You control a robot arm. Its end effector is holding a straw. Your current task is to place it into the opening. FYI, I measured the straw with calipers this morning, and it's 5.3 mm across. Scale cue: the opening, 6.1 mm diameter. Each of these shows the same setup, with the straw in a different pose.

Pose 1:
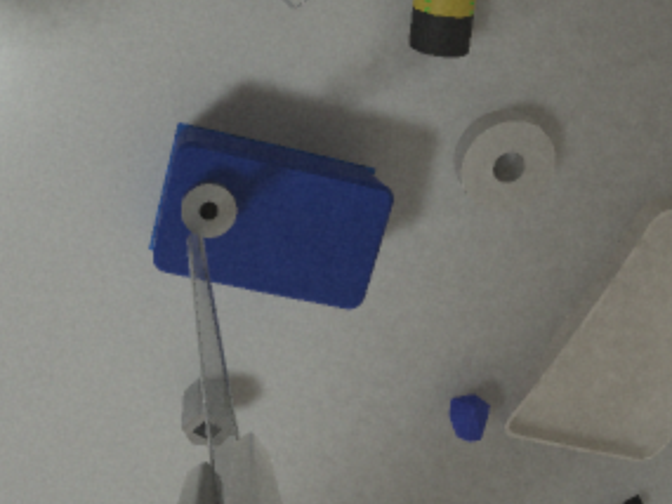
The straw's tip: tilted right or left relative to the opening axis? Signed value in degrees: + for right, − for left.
-1
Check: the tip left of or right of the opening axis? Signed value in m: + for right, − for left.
-0.0053
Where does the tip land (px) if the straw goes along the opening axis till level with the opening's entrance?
[194, 234]

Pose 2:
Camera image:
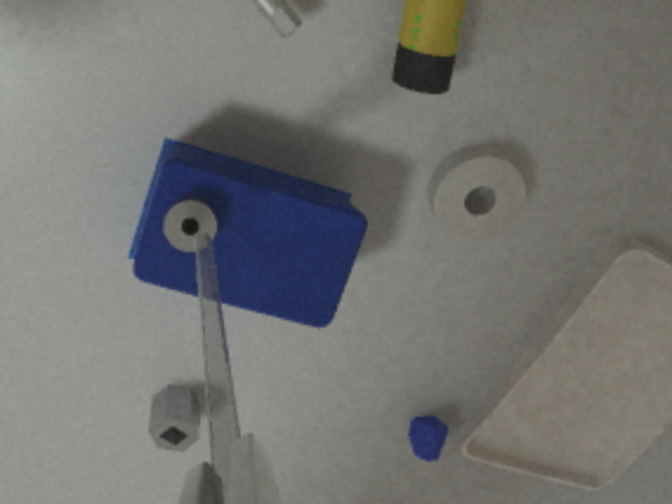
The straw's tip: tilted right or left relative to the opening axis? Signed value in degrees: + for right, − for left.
1
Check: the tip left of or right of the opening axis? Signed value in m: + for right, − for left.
0.0034
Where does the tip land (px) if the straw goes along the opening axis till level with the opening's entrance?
[200, 227]

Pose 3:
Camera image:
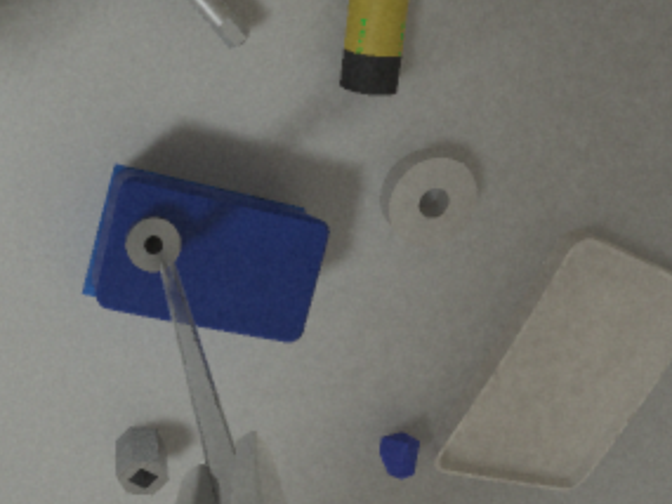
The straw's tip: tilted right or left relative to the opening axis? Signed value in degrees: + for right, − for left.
4
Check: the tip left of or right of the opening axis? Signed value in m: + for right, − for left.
0.0035
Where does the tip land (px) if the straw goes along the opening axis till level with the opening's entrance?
[164, 262]

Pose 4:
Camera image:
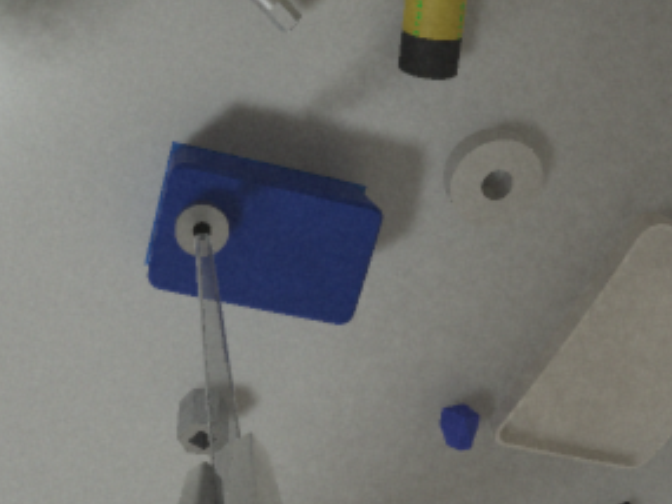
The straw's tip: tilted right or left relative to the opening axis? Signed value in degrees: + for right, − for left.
0
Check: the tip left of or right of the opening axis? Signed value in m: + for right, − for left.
0.0000
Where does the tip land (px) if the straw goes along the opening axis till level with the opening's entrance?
[202, 230]

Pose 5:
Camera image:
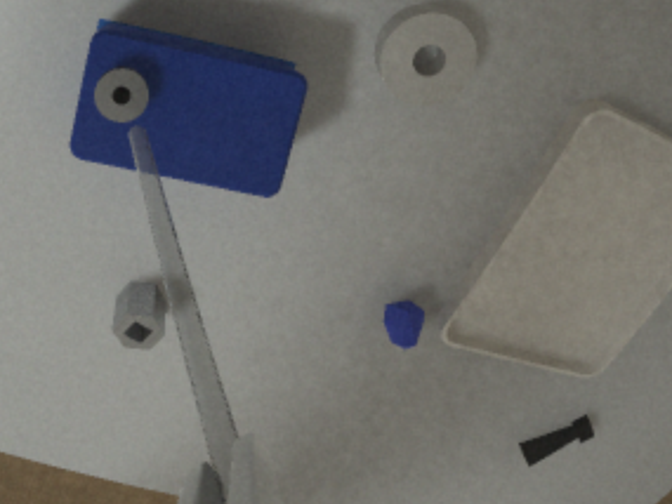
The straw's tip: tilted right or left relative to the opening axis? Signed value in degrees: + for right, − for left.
-7
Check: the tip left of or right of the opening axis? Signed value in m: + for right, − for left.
0.0055
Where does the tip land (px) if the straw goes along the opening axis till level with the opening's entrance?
[139, 117]

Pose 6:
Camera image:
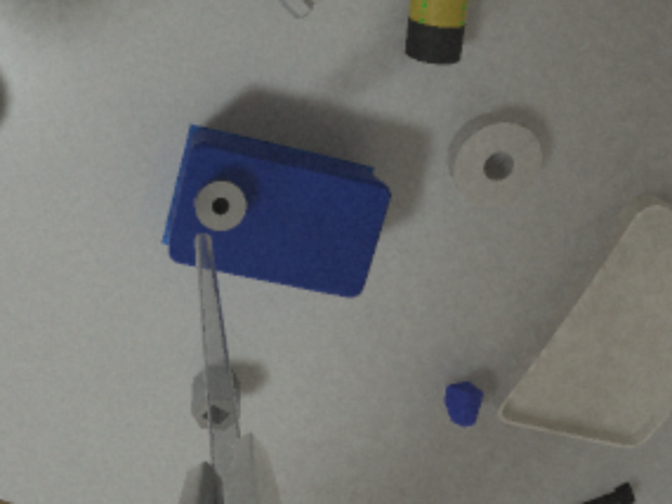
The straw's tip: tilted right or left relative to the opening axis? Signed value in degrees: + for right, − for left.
0
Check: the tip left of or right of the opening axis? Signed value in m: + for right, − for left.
-0.0069
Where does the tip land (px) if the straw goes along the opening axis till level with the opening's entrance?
[200, 219]

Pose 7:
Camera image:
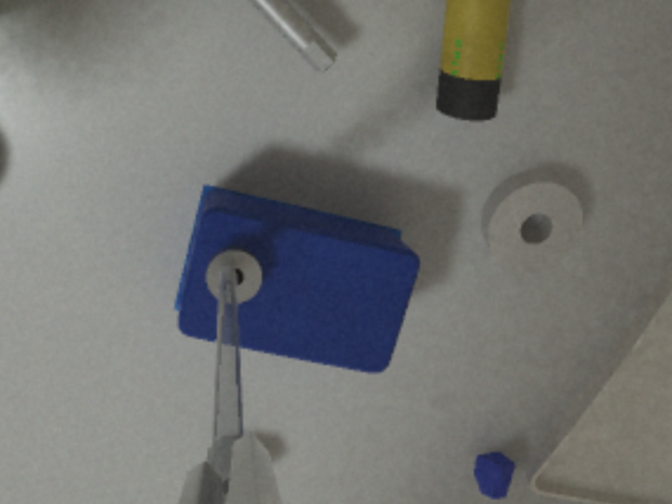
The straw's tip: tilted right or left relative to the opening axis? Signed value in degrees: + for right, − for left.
1
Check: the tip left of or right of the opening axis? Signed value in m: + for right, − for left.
-0.0018
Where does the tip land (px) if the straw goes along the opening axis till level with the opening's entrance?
[227, 273]

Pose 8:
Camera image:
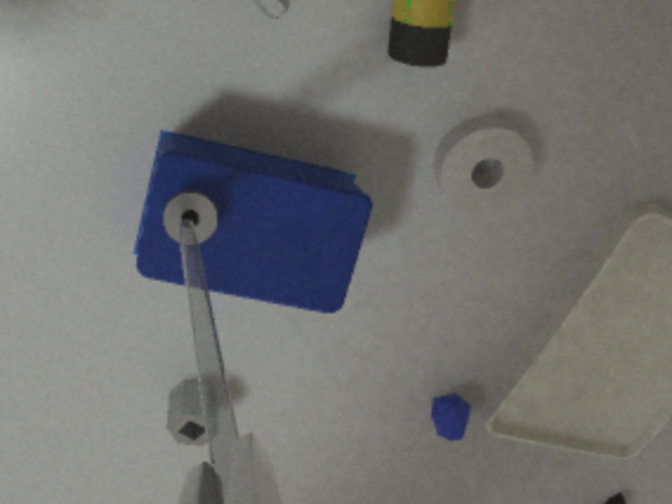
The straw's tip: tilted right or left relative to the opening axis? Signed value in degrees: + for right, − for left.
-2
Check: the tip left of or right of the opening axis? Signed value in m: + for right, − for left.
-0.0014
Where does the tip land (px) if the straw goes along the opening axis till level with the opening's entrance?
[185, 217]
